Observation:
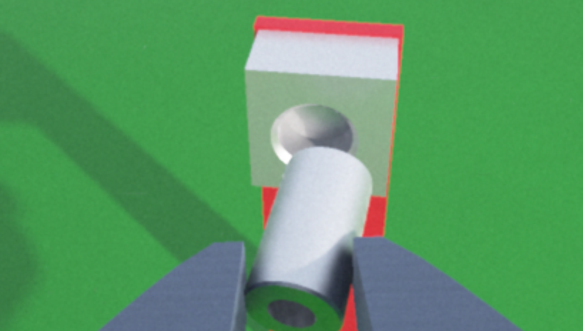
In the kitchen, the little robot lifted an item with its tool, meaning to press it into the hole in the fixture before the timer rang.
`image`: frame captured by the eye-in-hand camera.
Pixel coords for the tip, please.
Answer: [328, 178]
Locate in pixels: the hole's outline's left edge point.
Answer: [276, 134]
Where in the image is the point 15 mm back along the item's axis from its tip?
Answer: [311, 241]
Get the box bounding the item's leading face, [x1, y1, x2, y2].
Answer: [285, 147, 372, 206]
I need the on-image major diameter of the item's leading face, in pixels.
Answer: 88
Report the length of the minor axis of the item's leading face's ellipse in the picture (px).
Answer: 56
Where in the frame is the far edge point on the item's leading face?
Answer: [324, 204]
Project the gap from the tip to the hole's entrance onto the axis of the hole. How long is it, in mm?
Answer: 24 mm
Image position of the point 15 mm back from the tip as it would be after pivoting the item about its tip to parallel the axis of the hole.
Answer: [320, 235]
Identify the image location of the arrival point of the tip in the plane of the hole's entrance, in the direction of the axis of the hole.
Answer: [339, 103]
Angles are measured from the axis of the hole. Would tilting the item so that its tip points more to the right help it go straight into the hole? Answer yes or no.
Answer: no
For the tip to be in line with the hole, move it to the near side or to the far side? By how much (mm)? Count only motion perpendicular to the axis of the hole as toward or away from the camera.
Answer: 12 mm to the far side
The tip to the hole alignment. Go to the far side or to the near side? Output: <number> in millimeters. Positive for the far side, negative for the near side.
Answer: 12
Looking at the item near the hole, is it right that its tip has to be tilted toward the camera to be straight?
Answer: No
